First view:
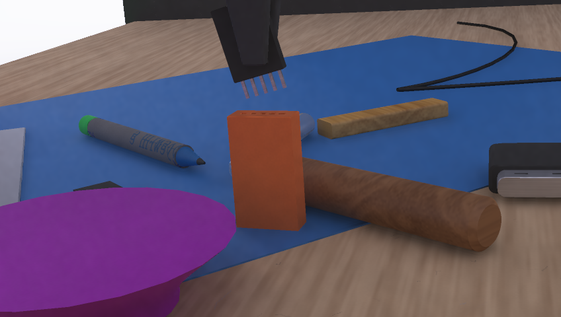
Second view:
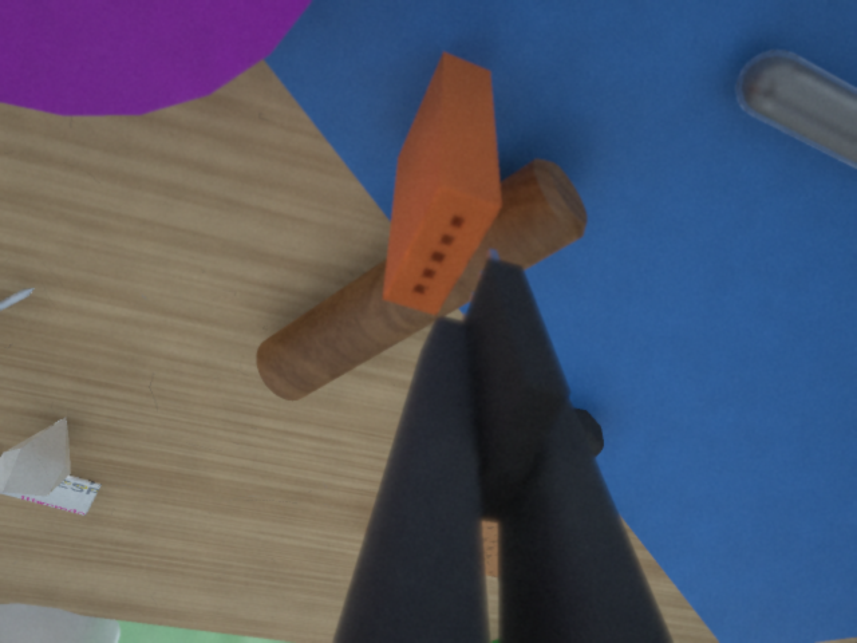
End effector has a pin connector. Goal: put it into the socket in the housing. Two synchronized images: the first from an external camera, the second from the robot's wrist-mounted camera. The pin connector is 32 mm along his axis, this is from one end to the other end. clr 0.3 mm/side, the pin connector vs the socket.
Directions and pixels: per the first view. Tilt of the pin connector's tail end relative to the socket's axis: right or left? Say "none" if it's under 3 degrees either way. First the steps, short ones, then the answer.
Tip at [266, 93]
10 mm back along its center line: [257, 65]
If it were straight, that would be at [264, 64]
The difference has a component of 7.0 px left
At about 2.91 px/mm, that's 7.0 / 2.91 = 2.4 mm
Its tail end leans asin(2.4 / 10) = 14° that way, so its tip points right
So: Left

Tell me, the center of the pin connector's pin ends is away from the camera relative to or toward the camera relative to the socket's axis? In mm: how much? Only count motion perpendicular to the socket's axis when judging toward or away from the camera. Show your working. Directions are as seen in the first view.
The first view: tip at [266, 93], socket at [262, 113]
The second view: tip at [474, 295], socket at [437, 258]
Let g be the gap along the axis, d the offset away from the first view's camera, and s the offset to the right in the first view
s ≈ 1.7 mm
In the first view it looks 6.9 mm out along the axis: 0.98 g + 0.22 d = 6.9
In the second view it looks 5.3 mm across the axis (right is positive): 1.0 d = 5.3
Solving: g = 5.9 mm, d = 5.3 mm
So: 5.3 mm away

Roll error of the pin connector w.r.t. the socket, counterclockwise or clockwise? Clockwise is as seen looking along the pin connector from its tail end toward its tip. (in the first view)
Counterclockwise

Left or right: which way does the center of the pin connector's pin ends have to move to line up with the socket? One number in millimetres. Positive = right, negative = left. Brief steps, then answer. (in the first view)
Tip at [266, 93], socket at [262, 113]
Gap along the axis ≈ 5.9 mm
Pushed straight in, it lands at [267, 109]
Its miss has a component of 4.9 px right
Scale that way ≈ 2.9 px/mm
Offset = 4.9 / 2.9 = 1.7 mm
So: -1.7

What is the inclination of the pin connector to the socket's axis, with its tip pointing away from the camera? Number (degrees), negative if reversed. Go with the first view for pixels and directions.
-5

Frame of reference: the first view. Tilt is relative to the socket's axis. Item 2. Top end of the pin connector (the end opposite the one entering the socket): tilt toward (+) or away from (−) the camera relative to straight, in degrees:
-5°
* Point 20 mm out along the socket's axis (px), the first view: [258, 55]
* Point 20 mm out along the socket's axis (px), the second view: [435, 363]
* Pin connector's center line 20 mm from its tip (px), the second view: [494, 383]
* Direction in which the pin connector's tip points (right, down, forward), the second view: [-0.06, -0.54, 0.84]
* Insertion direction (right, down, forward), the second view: [0.03, -0.72, 0.69]
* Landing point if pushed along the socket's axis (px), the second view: [473, 267]
